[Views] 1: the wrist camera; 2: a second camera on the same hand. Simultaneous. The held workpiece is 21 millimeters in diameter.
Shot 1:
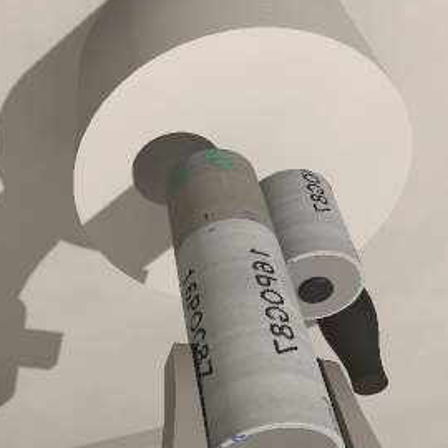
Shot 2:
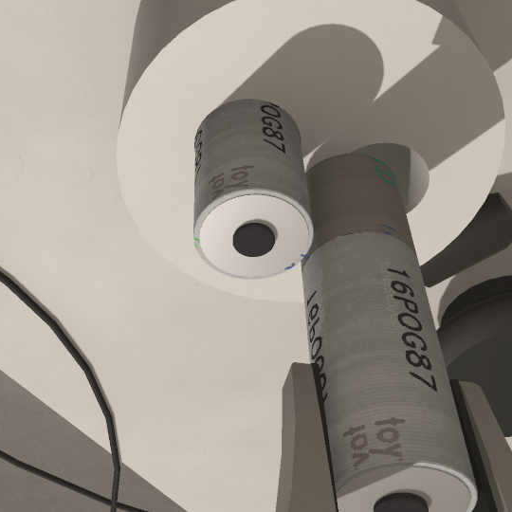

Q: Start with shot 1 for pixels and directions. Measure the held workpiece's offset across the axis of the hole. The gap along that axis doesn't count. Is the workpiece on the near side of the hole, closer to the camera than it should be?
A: No
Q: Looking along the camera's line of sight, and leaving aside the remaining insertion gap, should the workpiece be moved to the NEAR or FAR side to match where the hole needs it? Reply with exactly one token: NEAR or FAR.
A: NEAR
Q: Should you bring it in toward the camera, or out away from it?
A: In toward the camera
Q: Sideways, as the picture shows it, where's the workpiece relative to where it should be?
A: Too far right
